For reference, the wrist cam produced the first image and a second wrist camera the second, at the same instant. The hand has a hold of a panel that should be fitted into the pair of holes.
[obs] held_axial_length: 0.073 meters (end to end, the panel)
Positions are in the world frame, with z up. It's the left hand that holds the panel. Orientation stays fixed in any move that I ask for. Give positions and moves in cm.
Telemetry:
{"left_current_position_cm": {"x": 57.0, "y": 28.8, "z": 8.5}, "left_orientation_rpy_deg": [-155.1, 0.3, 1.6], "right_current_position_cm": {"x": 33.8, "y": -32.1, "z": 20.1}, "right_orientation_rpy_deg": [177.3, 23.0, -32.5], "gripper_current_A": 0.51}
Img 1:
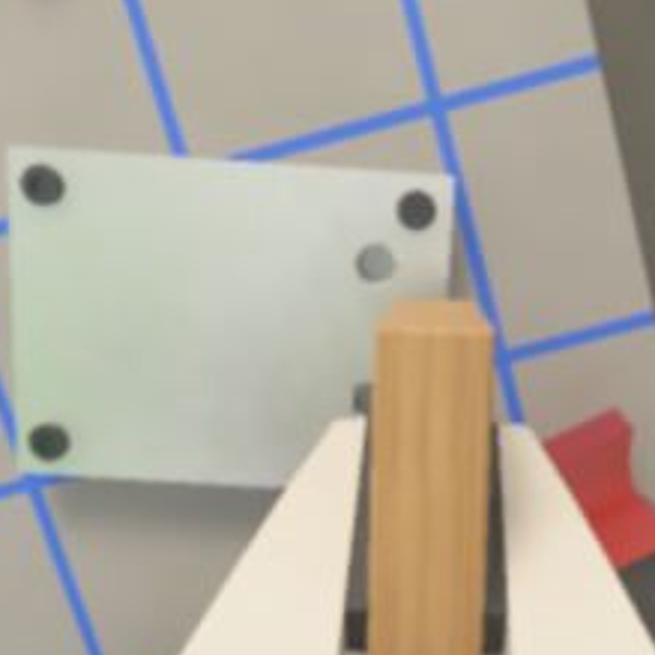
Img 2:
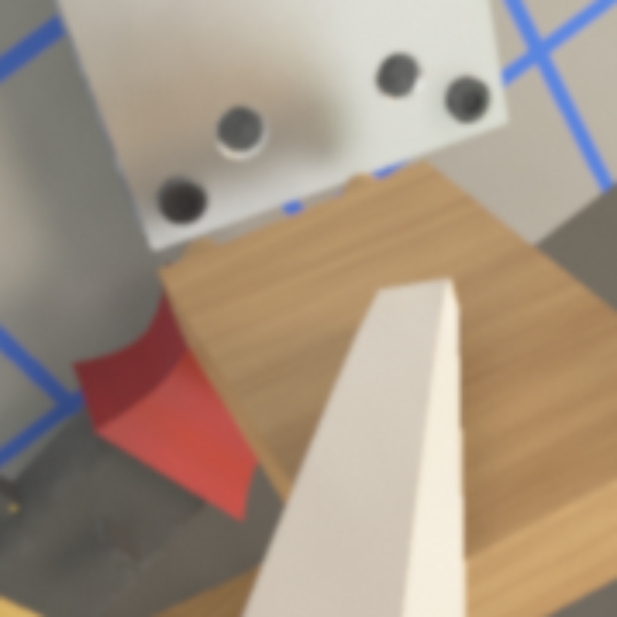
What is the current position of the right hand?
{"x": 33.8, "y": -32.1, "z": 20.1}
